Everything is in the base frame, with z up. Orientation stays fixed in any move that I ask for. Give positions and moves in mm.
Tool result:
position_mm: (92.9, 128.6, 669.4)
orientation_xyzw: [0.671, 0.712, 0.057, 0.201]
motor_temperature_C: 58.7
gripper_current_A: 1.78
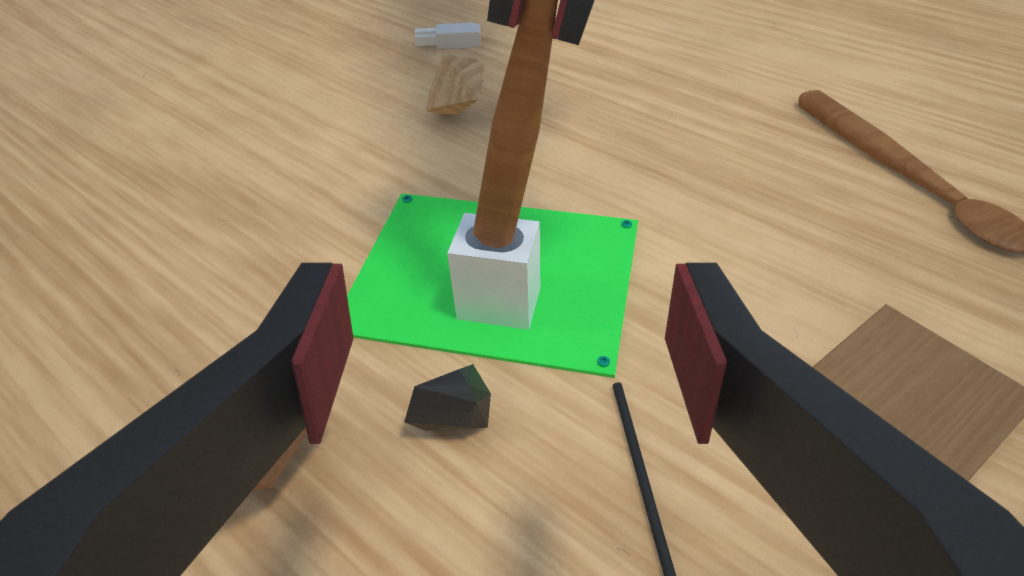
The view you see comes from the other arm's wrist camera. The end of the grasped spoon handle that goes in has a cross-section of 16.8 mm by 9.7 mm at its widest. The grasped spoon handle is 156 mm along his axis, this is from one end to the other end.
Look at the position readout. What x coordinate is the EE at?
92.9 mm

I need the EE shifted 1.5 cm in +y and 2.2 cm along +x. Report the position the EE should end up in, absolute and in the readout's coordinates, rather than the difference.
(114.9, 143.6, 669.4)

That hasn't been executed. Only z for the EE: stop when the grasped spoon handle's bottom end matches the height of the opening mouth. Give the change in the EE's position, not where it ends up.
(0.0, 0.0, -1.2)
